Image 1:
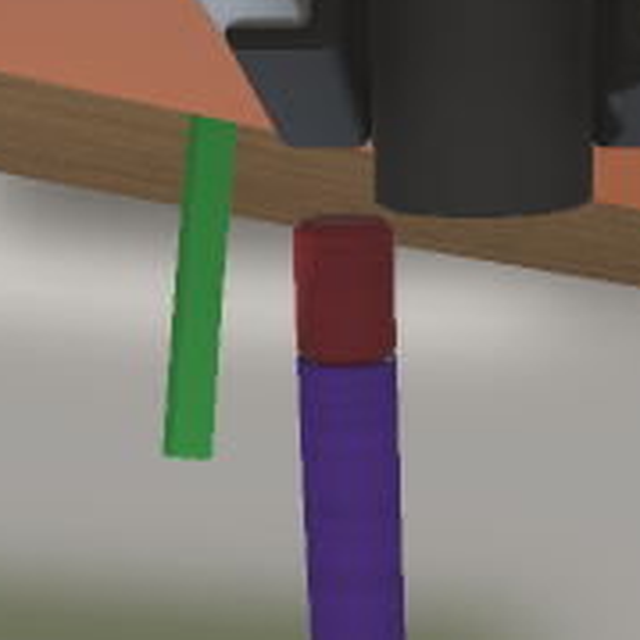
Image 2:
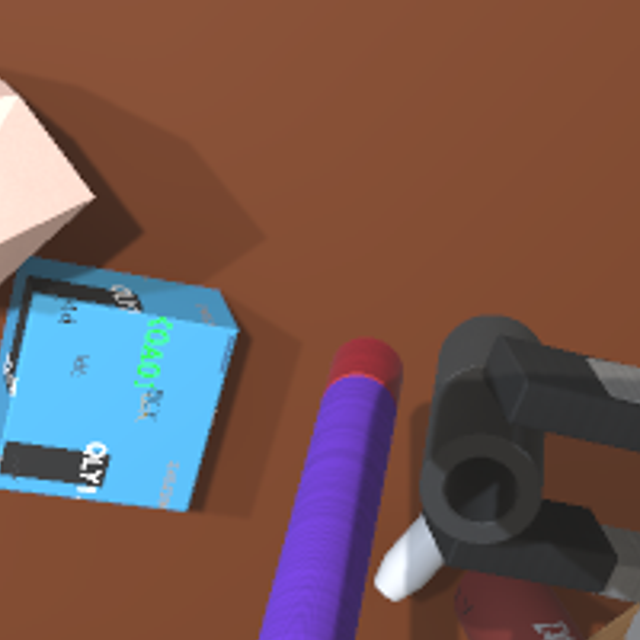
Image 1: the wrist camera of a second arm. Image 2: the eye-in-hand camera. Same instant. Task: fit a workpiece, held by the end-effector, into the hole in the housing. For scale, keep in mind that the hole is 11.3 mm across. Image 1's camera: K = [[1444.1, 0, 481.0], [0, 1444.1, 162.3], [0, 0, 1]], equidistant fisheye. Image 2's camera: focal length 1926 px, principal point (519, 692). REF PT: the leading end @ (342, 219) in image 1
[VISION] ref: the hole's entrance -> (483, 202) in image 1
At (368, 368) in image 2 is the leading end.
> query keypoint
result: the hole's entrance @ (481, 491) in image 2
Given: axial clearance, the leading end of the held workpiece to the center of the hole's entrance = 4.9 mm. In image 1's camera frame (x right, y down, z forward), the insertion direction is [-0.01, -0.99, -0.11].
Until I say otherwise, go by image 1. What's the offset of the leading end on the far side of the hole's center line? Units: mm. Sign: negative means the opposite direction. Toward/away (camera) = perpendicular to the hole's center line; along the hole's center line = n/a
24.1

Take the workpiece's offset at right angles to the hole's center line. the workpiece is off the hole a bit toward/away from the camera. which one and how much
away, 24.1 mm
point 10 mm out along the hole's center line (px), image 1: (484, 314)
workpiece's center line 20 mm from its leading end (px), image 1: (348, 404)
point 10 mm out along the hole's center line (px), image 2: (478, 522)
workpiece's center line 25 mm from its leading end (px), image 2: (351, 443)
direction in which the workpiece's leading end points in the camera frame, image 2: [0.03, -0.55, 0.84]
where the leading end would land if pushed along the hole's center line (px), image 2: (371, 355)
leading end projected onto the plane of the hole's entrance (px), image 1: (341, 173)

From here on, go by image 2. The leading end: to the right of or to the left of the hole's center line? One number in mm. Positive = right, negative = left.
-19.5

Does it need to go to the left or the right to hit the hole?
right
